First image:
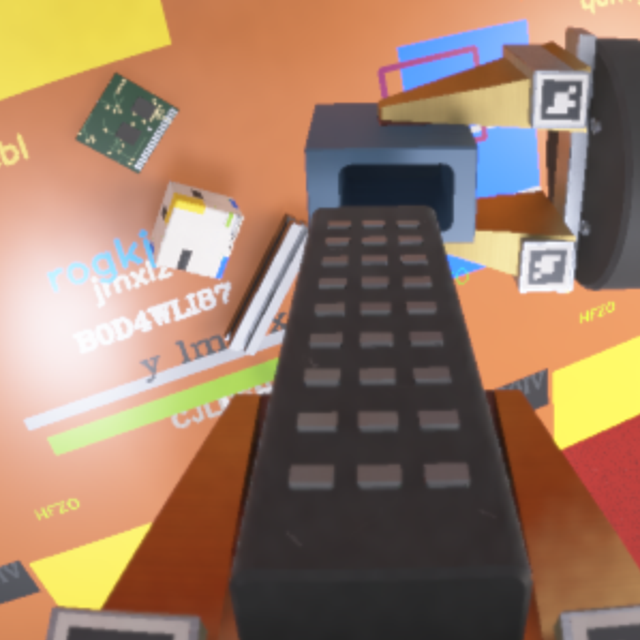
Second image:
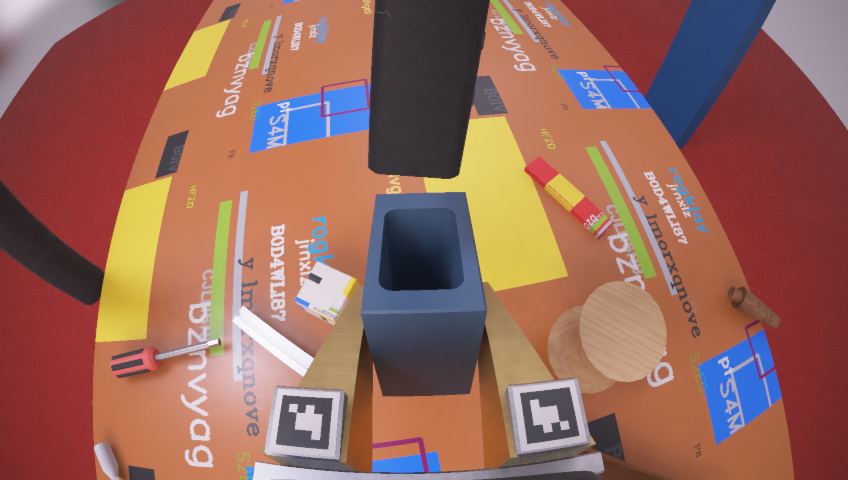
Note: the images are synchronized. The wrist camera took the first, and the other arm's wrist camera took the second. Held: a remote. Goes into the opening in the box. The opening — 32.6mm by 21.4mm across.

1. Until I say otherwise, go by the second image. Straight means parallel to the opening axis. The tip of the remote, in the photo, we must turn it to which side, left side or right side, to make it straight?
right
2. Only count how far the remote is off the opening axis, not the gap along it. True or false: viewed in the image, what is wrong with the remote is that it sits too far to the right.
False
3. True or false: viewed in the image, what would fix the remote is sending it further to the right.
True
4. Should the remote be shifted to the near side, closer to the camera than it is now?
Yes
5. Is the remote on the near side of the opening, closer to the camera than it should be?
No
